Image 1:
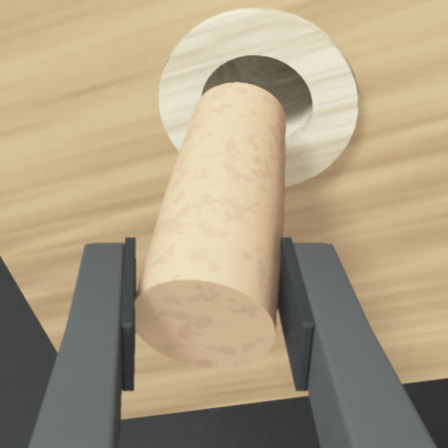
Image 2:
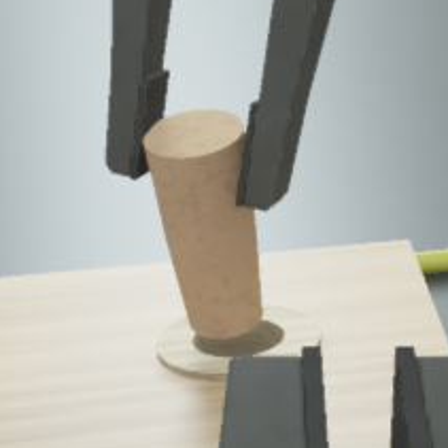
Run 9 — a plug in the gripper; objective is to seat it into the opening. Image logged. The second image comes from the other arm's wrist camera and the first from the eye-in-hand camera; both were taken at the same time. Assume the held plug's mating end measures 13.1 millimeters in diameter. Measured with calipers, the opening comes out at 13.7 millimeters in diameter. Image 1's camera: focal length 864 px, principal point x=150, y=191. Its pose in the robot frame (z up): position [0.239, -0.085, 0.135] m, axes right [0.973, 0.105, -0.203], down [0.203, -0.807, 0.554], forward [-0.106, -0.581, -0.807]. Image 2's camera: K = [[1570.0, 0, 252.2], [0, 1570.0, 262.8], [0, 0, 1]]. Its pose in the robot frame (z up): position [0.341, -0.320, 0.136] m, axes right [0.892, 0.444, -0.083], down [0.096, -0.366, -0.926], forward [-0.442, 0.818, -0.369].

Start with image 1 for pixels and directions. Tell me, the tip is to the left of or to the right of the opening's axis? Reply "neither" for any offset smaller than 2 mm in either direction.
neither

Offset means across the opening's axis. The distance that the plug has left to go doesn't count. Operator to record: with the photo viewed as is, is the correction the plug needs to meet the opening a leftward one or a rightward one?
Rightward

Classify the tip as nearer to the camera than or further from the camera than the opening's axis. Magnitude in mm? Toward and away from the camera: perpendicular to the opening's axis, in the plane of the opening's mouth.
0.4 mm further

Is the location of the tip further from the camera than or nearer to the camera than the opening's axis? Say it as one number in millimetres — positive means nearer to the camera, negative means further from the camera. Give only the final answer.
-0.4

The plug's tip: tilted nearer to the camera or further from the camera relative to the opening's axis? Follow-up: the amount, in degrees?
10.8 degrees nearer

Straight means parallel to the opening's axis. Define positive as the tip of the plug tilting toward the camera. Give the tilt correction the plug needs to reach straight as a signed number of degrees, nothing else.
-10.8
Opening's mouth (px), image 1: x=256, y=106
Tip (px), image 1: x=239, y=119
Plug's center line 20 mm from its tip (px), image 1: x=217, y=242
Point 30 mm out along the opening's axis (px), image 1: x=222, y=257
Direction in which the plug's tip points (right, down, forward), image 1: [0.19, -0.70, 0.69]
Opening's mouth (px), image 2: x=238, y=337
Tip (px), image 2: x=226, y=317
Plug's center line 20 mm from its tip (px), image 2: x=205, y=200
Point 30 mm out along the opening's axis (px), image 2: x=219, y=143
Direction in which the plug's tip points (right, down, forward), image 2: [0.14, 0.84, 0.53]
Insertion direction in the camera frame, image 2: [0.08, 0.93, 0.37]
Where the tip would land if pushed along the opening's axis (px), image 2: x=227, y=337
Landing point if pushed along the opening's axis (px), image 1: x=242, y=106

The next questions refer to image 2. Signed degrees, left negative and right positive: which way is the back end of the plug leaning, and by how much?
-3.7°

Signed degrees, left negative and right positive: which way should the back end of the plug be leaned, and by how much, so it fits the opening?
+3.7°
